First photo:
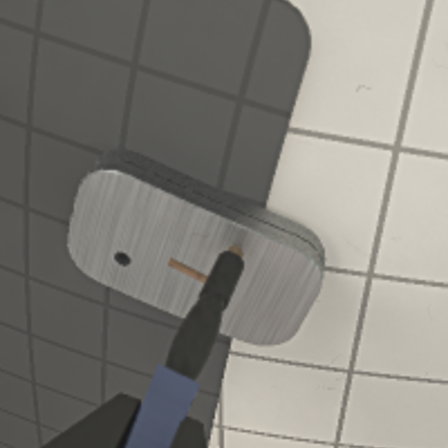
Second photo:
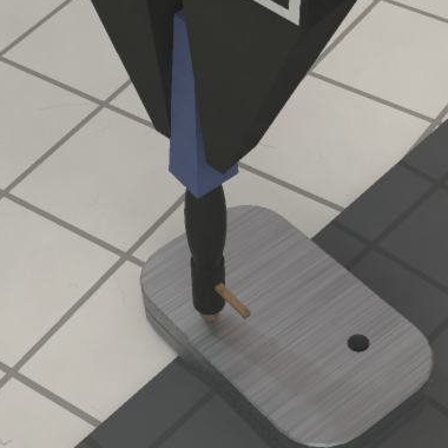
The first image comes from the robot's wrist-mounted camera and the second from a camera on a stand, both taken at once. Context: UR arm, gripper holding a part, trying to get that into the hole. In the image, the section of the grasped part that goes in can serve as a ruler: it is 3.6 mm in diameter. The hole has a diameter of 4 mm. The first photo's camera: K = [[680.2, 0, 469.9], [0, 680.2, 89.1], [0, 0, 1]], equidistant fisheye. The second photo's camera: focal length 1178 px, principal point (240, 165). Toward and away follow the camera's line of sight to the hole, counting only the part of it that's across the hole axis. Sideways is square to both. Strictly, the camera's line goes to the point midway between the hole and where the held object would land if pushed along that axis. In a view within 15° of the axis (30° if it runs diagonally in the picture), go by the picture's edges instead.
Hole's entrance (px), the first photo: (122, 259)
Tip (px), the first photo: (236, 250)
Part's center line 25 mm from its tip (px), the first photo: (200, 328)
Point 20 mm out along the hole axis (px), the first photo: (92, 320)
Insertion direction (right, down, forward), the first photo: [-0.09, -0.42, 0.90]
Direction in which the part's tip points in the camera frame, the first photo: [-0.01, -0.37, 0.93]
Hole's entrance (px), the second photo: (358, 343)
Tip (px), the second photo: (209, 315)
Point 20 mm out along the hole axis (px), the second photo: (360, 269)
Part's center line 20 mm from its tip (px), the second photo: (207, 250)
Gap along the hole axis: 0.3 mm
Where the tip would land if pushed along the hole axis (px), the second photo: (209, 316)
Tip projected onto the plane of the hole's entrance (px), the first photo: (237, 249)

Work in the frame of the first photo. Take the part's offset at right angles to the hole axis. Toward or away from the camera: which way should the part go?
Away from the camera

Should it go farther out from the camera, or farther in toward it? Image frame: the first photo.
Farther out from the camera, 16.7 mm.

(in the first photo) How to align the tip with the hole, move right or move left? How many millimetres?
22.3 mm left

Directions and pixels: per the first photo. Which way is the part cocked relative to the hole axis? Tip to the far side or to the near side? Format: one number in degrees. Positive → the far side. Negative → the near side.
+1

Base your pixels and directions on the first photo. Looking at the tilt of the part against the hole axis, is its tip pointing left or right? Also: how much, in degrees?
6° right

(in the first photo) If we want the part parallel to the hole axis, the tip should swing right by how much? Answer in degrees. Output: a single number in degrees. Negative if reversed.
-6

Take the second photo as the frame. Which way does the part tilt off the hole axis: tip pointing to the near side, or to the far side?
Far side
